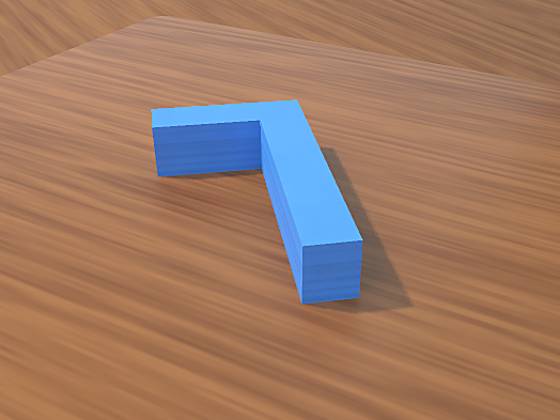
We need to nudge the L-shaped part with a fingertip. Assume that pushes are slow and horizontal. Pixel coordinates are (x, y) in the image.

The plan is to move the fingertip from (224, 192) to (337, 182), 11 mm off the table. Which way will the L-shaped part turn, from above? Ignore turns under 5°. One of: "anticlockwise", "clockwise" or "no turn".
anticlockwise
